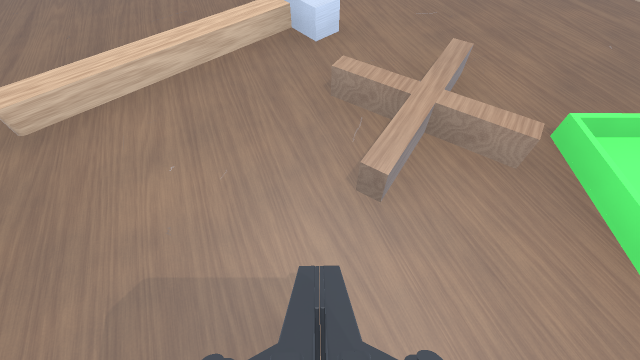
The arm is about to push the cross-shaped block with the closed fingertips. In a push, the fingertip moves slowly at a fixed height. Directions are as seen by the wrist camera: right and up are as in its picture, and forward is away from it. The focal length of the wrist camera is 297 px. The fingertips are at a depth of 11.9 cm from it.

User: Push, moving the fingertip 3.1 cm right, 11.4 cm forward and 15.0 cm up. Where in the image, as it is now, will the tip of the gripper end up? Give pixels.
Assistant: [359, 47]

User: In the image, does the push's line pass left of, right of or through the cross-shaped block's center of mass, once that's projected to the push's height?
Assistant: Left of it

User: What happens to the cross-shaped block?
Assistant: It slides, and turns clockwise by about 30° (seen from above).

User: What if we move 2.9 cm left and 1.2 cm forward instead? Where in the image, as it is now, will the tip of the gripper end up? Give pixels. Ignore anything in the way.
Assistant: [253, 282]
